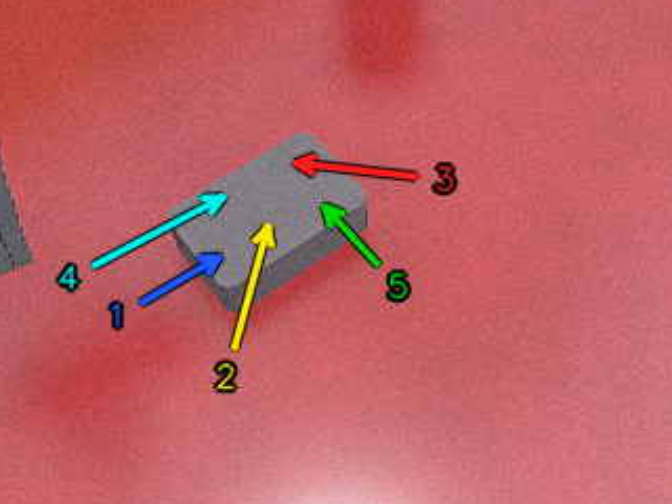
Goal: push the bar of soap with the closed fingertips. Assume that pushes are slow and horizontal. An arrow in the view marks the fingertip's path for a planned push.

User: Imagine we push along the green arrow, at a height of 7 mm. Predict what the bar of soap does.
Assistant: It slides, and turns counterclockwise by about 35° (seen from above).
